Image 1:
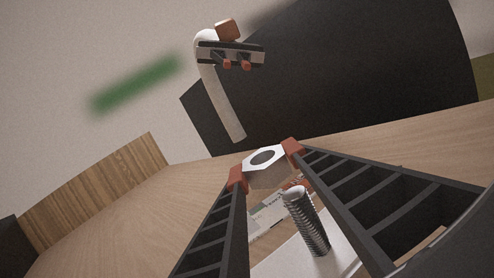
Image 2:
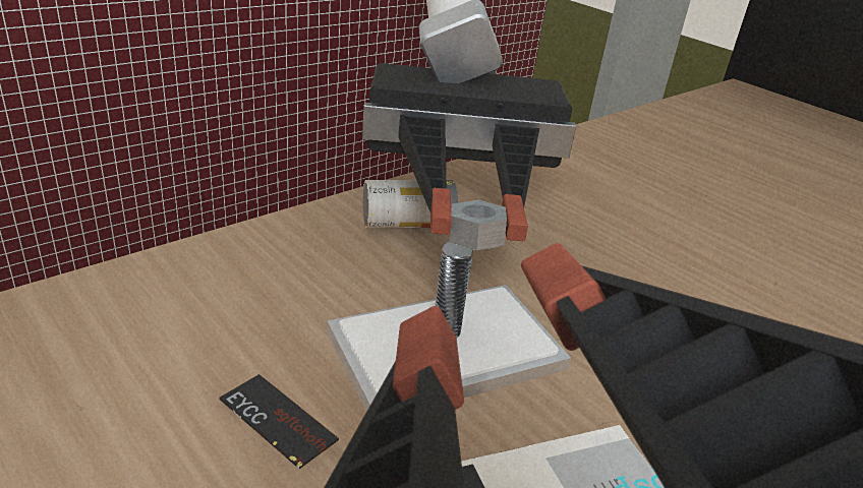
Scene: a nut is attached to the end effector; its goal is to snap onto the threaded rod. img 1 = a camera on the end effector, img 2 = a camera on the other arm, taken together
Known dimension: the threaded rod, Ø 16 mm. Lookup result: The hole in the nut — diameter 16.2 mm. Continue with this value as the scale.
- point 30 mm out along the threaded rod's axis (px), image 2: (465, 195)
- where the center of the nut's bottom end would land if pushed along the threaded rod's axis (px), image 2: (473, 259)
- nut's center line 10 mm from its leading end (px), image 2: (478, 218)
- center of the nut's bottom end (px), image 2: (476, 237)
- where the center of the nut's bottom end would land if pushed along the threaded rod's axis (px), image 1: (280, 192)
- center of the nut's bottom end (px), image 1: (271, 175)
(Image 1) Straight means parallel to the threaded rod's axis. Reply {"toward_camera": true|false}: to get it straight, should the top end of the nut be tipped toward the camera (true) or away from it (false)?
{"toward_camera": false}
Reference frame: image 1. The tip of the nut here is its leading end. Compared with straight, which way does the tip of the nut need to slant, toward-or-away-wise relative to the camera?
Toward the camera
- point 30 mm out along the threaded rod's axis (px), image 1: (271, 149)
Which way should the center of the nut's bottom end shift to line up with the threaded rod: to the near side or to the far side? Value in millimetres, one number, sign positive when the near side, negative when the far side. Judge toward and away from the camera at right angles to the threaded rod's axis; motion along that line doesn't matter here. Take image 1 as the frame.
+9
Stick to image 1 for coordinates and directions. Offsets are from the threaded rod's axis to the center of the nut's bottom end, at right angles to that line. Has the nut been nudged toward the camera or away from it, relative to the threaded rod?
Away from it
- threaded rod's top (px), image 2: (457, 249)
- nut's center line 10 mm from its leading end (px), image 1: (264, 162)
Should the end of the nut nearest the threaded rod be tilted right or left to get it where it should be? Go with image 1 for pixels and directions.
right
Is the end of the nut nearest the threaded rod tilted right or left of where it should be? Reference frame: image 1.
left
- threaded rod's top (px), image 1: (293, 192)
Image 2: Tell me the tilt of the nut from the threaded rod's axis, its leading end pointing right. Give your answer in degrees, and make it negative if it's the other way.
+4
